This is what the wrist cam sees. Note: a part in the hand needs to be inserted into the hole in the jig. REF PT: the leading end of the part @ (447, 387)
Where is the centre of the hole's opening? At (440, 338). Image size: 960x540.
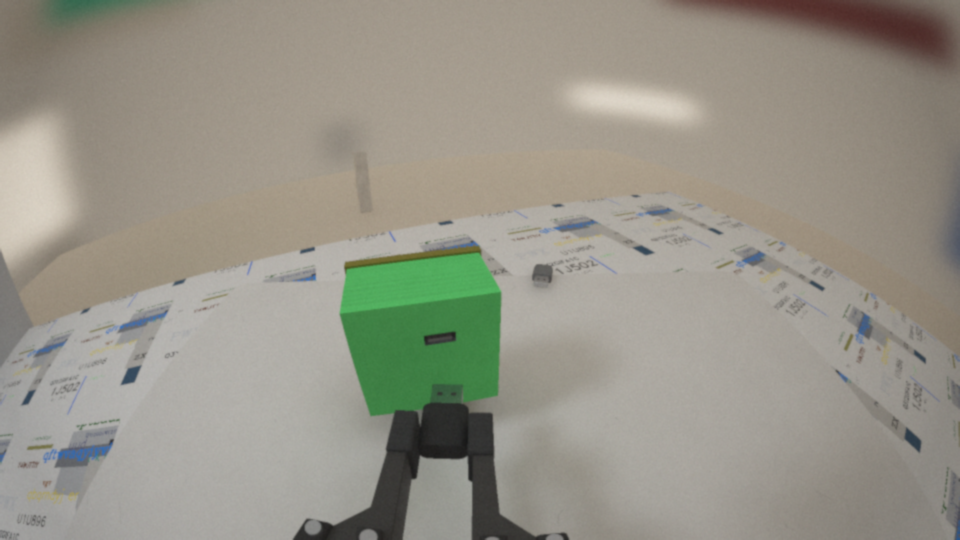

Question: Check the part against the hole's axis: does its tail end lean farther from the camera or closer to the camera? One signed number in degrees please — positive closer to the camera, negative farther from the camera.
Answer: 5
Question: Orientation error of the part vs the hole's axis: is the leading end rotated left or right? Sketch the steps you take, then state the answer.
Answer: Leading end at (447, 387)
30 mm back along its center line: (443, 448)
If it were straight, that would be at (463, 449)
The difference has a component of 19.7 px left
At about 2.98 px/mm, that's 19.7 / 2.98 = 6.6 mm
Its tail end leans asin(6.6 / 30) = 13° that way, so its leading end points right
Answer: right
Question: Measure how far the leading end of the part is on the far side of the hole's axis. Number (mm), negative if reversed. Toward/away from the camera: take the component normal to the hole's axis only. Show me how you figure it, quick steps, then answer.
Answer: Leading end at (447, 387), hole at (440, 338)
Gap along the axis ≈ 9.5 mm
Pushed straight in, it lands at (443, 371)
Its miss has a component of 33.1 px farther from the camera
Scale that way ≈ 1.85 px/mm
Offset = 33.1 / 1.85 = 17.9 mm
Answer: 17.9
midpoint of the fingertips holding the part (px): (444, 427)
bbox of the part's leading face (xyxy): [432, 383, 463, 392]
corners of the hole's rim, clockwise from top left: (423, 335), (455, 331), (456, 341), (424, 345)
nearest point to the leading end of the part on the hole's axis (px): (444, 354)
